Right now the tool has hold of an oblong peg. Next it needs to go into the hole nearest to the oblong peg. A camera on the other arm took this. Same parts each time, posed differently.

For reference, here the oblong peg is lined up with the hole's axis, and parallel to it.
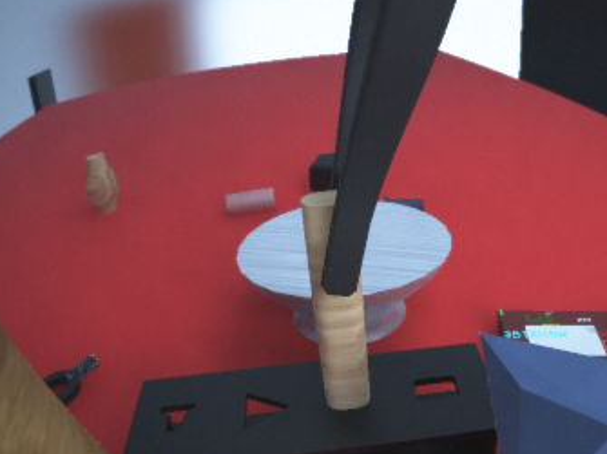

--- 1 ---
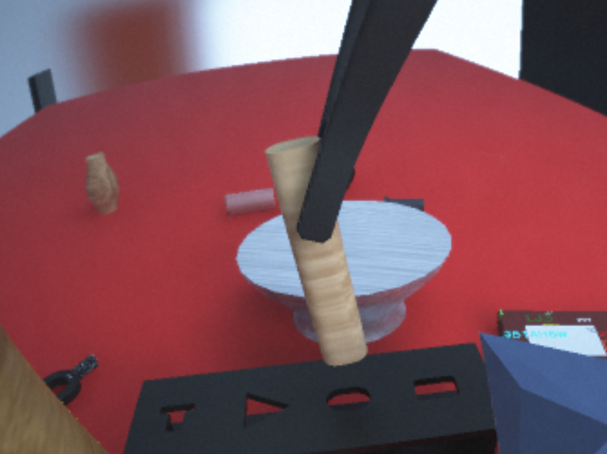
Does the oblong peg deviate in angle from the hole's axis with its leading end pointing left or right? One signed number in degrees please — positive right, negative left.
+7
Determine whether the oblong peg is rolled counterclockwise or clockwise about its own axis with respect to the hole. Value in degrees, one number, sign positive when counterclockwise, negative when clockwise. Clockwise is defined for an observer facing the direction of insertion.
-1
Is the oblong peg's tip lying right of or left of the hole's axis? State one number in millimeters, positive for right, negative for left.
0
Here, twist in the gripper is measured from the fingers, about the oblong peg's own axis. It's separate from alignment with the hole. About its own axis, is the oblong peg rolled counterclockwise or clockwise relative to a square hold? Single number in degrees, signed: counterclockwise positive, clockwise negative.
0
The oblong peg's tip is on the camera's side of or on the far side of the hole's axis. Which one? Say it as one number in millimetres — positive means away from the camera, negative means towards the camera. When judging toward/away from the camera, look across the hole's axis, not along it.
+4

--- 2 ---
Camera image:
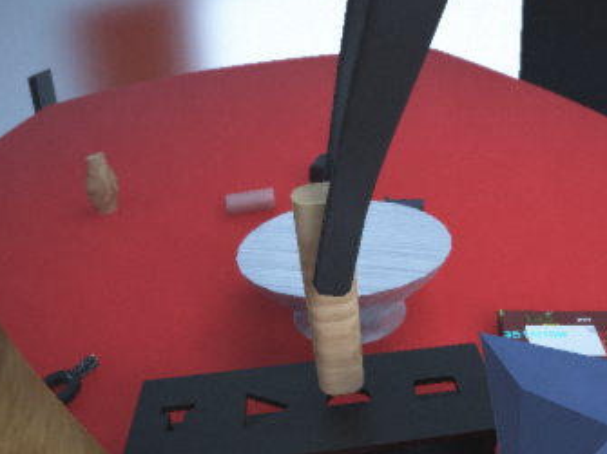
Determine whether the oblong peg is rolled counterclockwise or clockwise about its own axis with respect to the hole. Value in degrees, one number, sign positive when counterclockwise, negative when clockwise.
0
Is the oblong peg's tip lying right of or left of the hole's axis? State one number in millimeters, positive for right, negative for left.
-1
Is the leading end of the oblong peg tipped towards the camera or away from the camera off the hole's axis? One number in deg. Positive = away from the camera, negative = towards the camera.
+9
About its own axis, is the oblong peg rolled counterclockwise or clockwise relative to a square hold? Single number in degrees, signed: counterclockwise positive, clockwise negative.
0
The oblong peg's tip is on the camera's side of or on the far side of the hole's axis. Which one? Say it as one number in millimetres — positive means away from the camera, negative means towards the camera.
+1

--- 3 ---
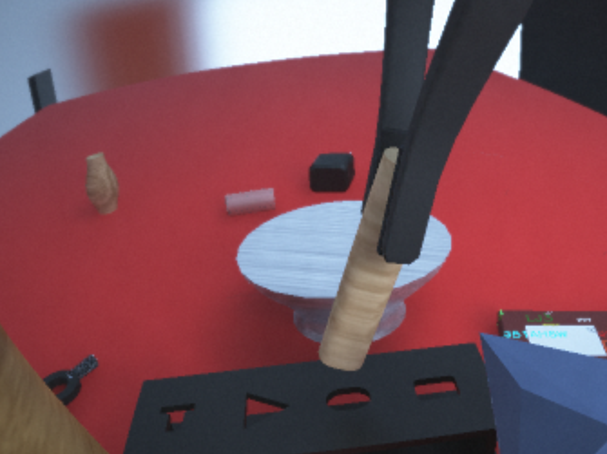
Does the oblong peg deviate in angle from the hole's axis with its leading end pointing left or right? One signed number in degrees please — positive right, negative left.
-18
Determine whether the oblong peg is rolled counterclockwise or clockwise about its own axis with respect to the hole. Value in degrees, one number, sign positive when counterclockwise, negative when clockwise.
-8
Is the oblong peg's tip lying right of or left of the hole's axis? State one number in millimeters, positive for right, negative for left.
-1
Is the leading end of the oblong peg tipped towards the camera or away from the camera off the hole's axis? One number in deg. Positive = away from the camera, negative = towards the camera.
+10
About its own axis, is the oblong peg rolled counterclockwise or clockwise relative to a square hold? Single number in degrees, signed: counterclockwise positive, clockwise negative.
-12
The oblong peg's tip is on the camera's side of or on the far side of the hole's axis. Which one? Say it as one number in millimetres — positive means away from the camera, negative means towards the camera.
+2
